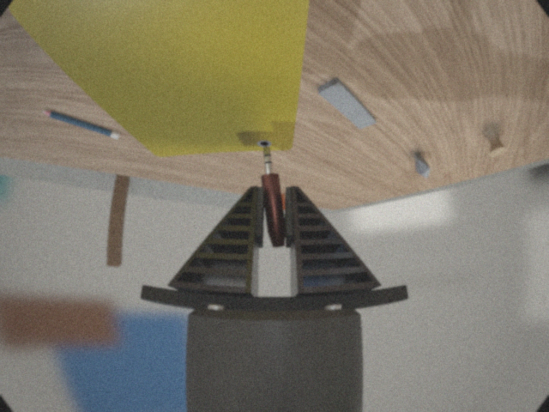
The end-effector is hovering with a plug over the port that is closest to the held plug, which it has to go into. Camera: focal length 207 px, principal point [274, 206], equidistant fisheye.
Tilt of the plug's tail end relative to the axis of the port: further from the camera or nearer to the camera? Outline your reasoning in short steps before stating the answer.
If it were straight, the plug would be seen about 61° from end-on
It's seen about 69° from end-on
Its tail end leans 69 - 61 = 8° further from the camera, so its tip points nearer to the camera
=> further
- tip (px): [266, 146]
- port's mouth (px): [264, 143]
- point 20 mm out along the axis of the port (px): [263, 183]
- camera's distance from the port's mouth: 9.9 cm
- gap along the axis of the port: 1.8 mm
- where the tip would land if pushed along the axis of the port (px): [266, 143]
